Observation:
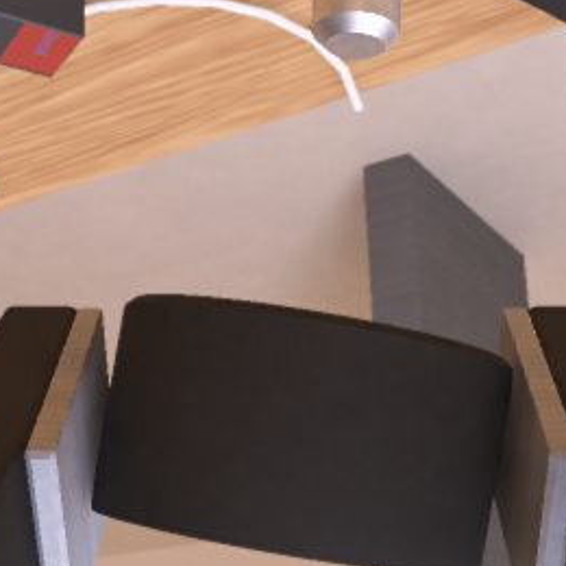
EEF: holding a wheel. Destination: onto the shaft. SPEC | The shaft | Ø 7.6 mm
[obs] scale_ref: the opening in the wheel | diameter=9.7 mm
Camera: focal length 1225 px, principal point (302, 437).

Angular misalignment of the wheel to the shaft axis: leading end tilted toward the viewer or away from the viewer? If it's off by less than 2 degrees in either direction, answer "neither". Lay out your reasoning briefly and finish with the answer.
If it were straight, the wheel would be seen about 77° from end-on
It's seen about 84° from end-on
Its tail end leans 84 - 77 = 7° away from the viewer, so its leading end points toward the viewer
So: Toward

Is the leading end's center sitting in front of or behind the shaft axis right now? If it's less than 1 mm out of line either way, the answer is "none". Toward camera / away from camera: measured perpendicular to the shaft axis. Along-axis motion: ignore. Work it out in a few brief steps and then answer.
Leading end at (320, 333), shaft at (355, 46)
Gap along the axis ≈ 22.9 mm
Pushed straight on, it lands at (331, 94)
Its miss has a component of 48.7 px away from the viewer
Scale that way ≈ 4.86 px/mm
Offset = 48.7 / 4.86 = 10.0 mm
So: Behind

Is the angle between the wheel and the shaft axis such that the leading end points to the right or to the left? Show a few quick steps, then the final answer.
Leading end at (320, 333)
10 mm back along its center line: (301, 442)
If it were straight, that would be at (315, 442)
The difference has a component of 14.0 px to the left
At about 11.07 px/mm, that's 14.0 / 11.07 = 1.3 mm
Its tail end leans asin(1.3 / 10) = 7° that way, so its leading end points to the right
So: Right

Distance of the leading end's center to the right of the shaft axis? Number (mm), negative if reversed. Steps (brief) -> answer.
Leading end at (320, 333), shaft at (355, 46)
Gap along the axis ≈ 22.9 mm
Pushed straight on, it lands at (331, 94)
Its miss has a component of 21.5 px to the left
Scale that way ≈ 11.19 px/mm
Offset = 21.5 / 11.19 = 1.9 mm
So: -1.9
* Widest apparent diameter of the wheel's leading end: 396 px
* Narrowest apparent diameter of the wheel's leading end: 40 px
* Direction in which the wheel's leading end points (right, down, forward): [0.17, -0.99, 0.01]
